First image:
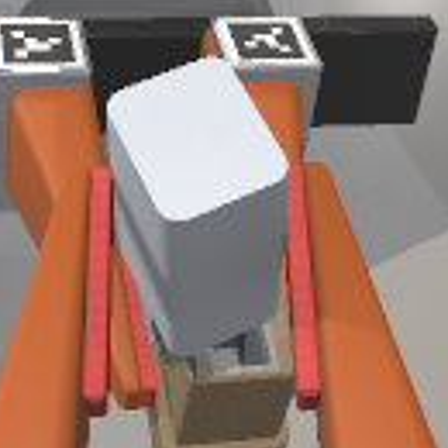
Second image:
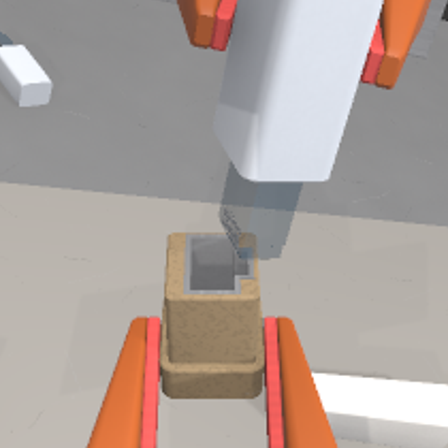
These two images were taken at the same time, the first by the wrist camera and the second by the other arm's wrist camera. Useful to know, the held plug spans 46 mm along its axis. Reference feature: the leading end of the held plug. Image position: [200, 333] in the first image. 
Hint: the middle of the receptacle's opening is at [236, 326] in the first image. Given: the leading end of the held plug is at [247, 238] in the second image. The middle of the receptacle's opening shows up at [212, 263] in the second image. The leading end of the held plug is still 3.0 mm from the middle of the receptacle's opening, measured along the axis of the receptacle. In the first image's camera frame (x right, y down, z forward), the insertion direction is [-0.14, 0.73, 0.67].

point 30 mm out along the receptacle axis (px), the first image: [278, 177]
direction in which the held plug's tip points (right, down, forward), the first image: [0.01, 0.62, 0.79]

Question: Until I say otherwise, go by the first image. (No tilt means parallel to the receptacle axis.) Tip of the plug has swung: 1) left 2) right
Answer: 2

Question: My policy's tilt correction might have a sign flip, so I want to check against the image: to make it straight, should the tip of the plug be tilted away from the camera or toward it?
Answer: The tip should be tilted toward the camera.

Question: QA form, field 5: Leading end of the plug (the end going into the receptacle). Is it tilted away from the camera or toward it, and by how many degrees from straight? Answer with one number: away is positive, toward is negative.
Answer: 11°
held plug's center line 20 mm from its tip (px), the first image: [198, 259]
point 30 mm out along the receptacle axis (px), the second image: [212, 97]

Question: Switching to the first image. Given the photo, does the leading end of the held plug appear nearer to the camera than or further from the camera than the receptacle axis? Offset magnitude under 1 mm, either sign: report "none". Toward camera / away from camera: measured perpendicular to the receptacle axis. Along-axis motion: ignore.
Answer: nearer

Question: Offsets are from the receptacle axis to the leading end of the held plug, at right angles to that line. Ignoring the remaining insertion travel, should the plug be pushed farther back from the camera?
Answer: Yes.
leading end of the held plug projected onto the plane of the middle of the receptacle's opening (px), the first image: [197, 346]
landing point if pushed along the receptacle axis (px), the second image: [247, 251]

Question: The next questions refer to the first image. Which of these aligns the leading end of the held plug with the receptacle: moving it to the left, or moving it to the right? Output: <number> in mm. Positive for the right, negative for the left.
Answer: 4

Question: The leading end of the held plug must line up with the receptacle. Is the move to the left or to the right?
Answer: right

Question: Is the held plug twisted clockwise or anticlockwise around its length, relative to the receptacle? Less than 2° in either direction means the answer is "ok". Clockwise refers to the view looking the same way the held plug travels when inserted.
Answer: anticlockwise

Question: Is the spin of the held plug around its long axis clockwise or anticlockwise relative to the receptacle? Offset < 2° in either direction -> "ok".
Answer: anticlockwise
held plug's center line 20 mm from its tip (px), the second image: [276, 124]

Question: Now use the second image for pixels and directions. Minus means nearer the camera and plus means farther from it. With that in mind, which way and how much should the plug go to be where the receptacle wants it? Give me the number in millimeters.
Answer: -3 mm

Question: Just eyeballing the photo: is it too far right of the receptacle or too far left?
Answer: It's too far right.

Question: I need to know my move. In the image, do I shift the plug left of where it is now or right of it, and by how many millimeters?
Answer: Left of it, 6 mm

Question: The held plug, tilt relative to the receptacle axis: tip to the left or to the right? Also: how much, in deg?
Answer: 10° left

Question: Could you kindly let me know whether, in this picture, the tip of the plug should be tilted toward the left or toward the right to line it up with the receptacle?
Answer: The tip should be tilted toward the right.
